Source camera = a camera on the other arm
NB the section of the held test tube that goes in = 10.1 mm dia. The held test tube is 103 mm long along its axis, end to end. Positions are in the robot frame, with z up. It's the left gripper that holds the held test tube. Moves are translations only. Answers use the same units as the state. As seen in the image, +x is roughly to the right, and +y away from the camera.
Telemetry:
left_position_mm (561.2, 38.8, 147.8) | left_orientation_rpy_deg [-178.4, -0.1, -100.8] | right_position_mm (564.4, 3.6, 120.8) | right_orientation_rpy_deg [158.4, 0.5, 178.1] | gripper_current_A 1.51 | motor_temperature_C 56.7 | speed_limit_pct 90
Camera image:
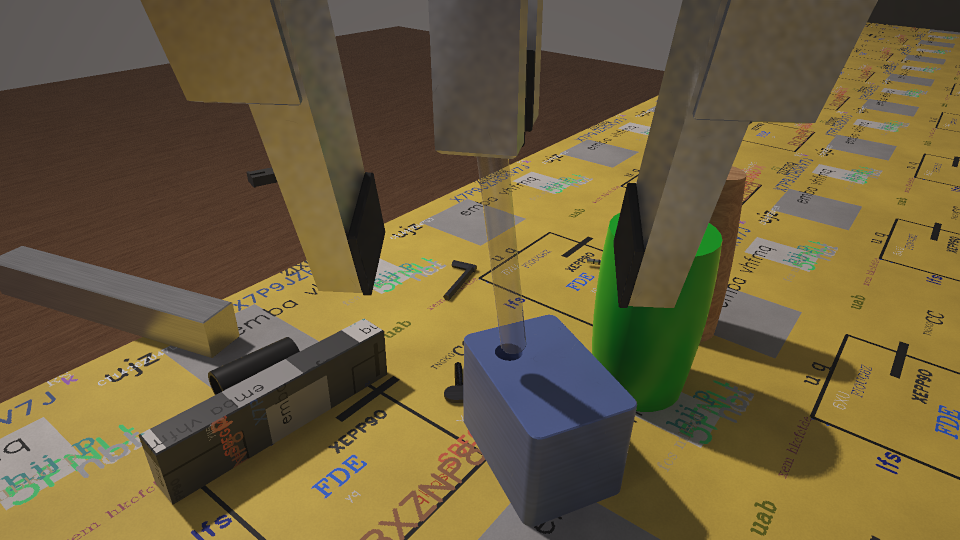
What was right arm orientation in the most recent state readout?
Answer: [158.4, 0.5, 178.1]
